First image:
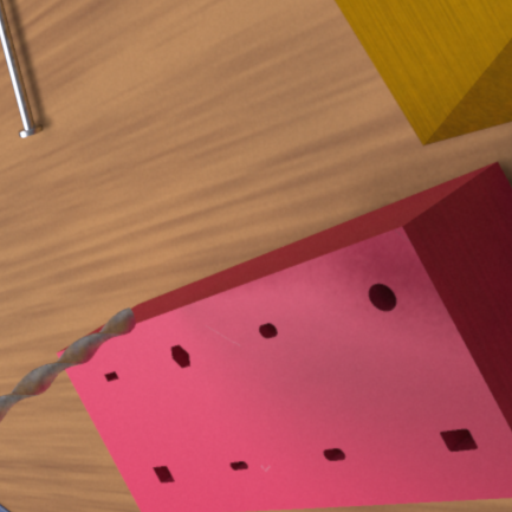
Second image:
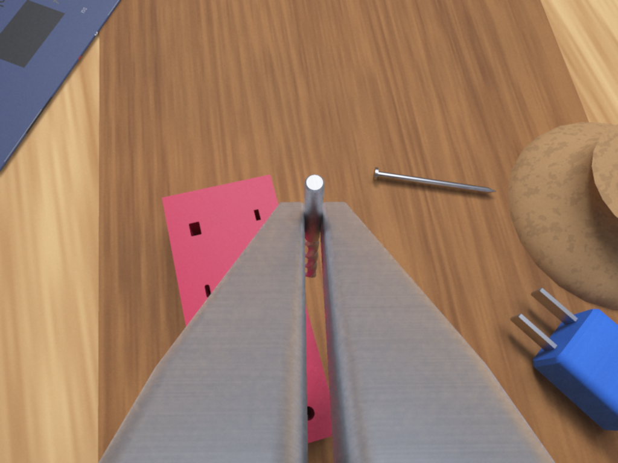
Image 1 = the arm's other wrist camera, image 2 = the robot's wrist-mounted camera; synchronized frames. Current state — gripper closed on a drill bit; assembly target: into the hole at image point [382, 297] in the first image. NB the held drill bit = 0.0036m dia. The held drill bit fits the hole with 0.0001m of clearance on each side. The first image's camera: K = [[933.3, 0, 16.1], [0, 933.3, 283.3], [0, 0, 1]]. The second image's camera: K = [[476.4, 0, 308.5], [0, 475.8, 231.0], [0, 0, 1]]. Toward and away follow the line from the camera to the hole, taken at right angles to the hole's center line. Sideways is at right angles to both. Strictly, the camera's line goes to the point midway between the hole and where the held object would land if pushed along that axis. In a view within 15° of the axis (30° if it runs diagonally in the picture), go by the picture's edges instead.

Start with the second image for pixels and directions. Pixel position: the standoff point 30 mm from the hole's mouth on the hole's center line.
[315, 415]
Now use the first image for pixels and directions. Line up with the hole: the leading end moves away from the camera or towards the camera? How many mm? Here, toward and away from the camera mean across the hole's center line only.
towards, 35 mm
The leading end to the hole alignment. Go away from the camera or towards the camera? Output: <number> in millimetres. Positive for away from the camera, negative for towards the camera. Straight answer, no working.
-35
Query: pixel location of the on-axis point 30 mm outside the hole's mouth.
[230, 409]
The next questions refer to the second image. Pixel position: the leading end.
[310, 274]
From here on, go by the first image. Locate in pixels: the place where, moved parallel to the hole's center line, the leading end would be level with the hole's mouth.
[169, 294]
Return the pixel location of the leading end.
[131, 317]
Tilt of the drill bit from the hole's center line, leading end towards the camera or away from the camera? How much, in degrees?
towards, 2°
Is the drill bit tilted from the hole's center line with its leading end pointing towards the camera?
yes
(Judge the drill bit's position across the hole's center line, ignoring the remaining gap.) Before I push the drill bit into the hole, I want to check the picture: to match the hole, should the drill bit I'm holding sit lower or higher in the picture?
lower
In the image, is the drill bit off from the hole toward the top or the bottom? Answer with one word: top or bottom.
top
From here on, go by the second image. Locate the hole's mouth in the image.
[307, 413]
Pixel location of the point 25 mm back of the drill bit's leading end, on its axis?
[311, 247]
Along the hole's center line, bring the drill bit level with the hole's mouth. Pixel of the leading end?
[308, 282]
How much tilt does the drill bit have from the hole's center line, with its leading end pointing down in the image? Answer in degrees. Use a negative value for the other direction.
1
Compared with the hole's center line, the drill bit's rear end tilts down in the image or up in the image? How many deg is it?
up, 1°
